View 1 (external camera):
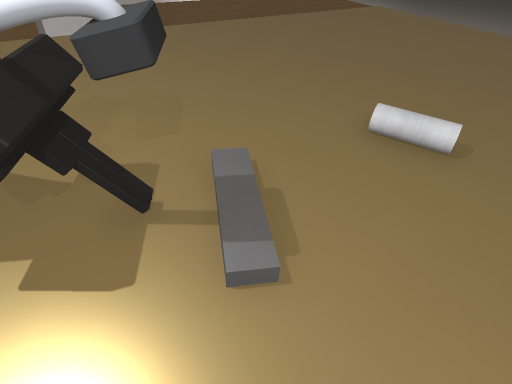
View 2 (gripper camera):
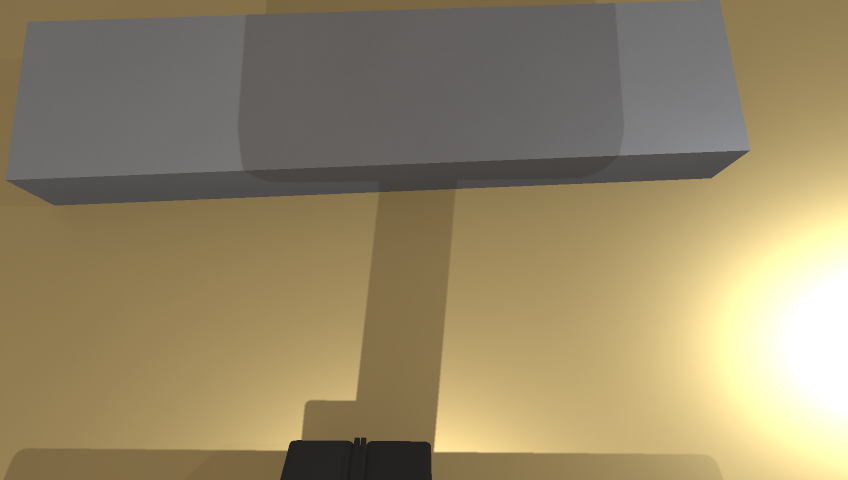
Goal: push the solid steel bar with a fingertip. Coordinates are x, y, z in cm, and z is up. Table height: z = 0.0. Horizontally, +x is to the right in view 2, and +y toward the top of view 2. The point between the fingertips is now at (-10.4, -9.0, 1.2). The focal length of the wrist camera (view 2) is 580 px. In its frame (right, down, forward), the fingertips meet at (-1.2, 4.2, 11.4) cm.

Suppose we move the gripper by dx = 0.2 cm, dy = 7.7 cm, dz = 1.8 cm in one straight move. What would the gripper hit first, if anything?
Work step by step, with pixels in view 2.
Path of the gripper's tip: (361, 453) to (375, 58)
Height above the table: 1.2 cm to 3.0 cm
Nothing is in the way.
Answer: Nothing

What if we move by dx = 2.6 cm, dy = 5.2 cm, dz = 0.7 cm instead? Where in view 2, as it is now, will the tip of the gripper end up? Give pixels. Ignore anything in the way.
(489, 194)

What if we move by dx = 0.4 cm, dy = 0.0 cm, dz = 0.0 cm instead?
(383, 453)

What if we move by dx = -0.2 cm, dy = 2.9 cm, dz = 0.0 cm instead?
(355, 306)

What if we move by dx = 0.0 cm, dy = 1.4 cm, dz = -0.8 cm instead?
(366, 382)

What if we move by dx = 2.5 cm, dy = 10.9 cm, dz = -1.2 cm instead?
(469, 12)
